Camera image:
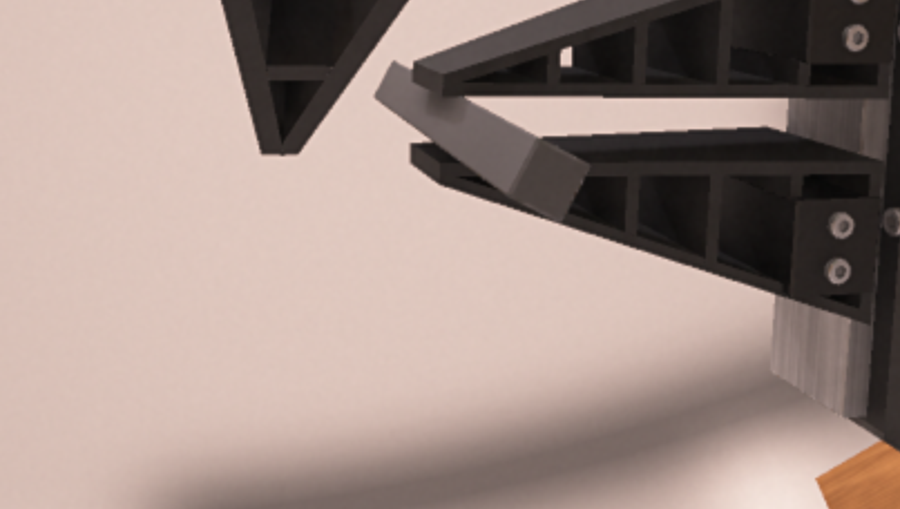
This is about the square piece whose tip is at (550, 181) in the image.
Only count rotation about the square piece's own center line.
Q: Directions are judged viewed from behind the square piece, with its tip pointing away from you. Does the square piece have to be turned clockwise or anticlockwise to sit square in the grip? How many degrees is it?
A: clockwise, 27°

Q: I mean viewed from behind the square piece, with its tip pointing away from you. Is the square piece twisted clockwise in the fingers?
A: no
